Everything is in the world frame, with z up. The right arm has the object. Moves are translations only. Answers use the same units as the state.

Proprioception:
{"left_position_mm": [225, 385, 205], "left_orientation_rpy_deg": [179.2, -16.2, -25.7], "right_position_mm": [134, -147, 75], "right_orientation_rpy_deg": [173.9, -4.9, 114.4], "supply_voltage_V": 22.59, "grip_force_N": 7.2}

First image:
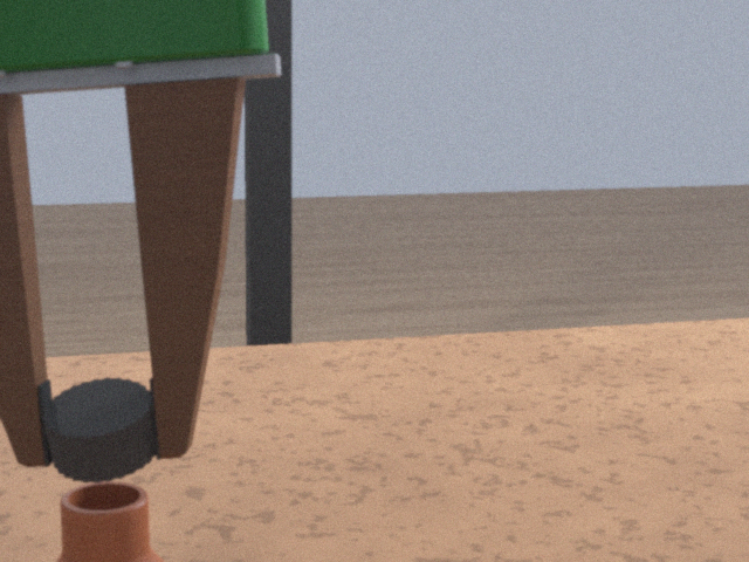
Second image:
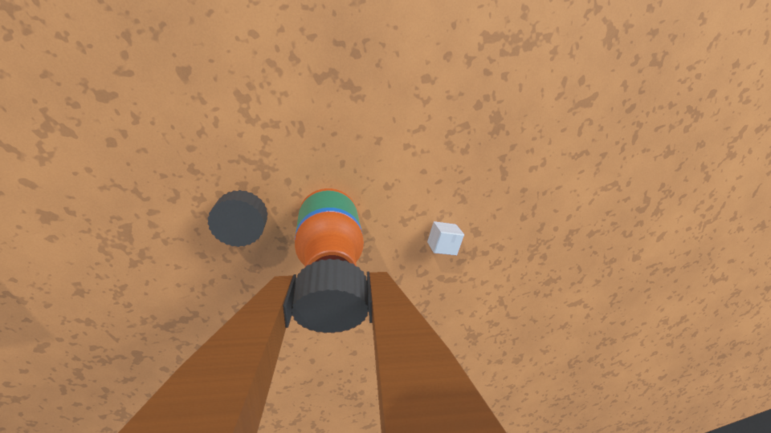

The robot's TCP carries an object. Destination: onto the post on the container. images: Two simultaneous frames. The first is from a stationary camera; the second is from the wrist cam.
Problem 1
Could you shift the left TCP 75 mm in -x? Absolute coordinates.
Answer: [150, 385, 205]
